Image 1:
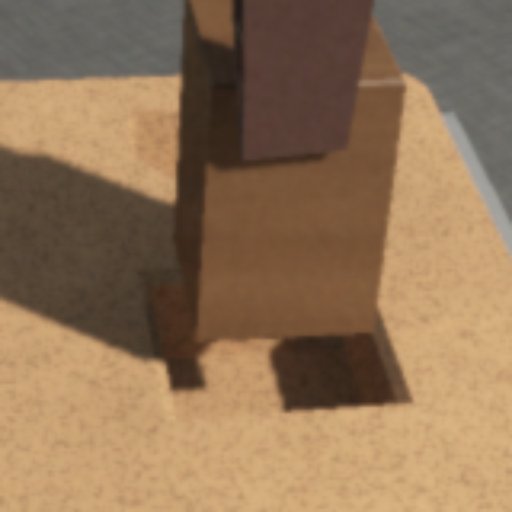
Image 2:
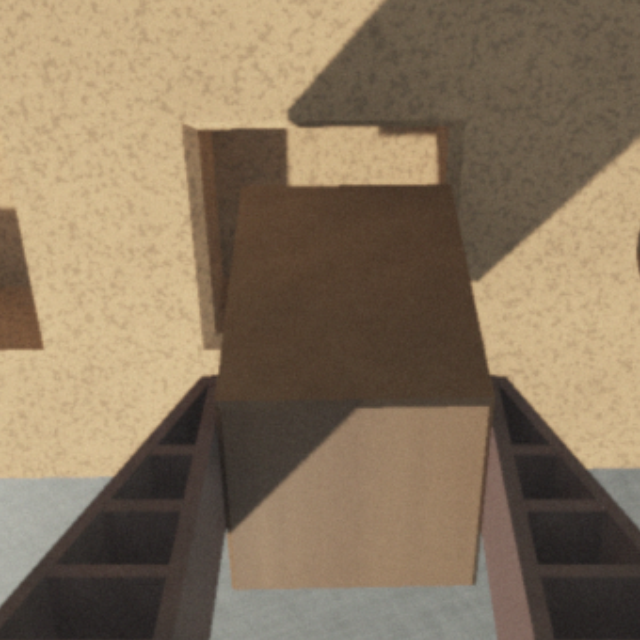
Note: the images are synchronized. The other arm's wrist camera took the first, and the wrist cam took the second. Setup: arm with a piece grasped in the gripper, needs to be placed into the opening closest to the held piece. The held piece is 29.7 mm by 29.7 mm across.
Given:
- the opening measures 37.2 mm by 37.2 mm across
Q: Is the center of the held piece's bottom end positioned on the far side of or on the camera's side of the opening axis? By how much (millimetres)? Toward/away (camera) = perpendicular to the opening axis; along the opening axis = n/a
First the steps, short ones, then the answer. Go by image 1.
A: Image 1: tip at (270, 287), opening at (269, 334)
Image 2: tip at (346, 269), opening at (325, 242)
Let g be the gap along the axis, d the offset away from image 1's camera, and s the offset to the right in image 1
s ≈ -0.5 mm
In image 1 it looks 8.1 mm out along the axis: 0.79 g + 0.61 d = 8.1
In image 2 it looks 3.2 mm across the axis (right is positive): 0.98 d - 0.21 s = 3.2
Solving: g = 7.8 mm, d = 3.2 mm
So: 3.2 mm to the far side

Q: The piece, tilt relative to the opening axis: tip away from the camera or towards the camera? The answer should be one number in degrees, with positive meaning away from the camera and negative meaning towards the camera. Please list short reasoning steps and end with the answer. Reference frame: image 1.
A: Tip at (270, 287)
20 mm back along its center line: (278, 189)
If it were straight, that would be at (277, 189)
The difference has a component of 0.1 px away from the camera
At about 3.29 px/mm, that's 0.1 / 3.29 = 0.0 mm
Its tail end leans asin(0.0 / 20) = 0° that way
So: 0

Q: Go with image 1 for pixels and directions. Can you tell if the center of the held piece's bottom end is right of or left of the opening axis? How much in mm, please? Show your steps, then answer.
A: Tip at (270, 287), opening at (269, 334)
Gap along the axis ≈ 7.8 mm
Pushed straight in, it lands at (267, 323)
Its miss has a component of 3.1 px left
Scale that way ≈ 5.77 px/mm
Offset = 3.1 / 5.77 = 0.5 mm
So: 0.5 mm left
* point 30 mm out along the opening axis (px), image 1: (280, 188)
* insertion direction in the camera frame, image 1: [-0.05, 0.82, 0.58]
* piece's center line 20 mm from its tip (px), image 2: (349, 351)
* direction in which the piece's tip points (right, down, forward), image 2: [-0.02, -0.57, 0.82]
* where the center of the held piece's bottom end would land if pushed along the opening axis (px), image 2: (345, 243)

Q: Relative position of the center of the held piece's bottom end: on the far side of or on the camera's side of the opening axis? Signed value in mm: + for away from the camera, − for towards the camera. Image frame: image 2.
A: +0.2

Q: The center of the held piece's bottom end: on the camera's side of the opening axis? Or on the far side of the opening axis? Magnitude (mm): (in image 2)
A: 0.2 mm to the far side
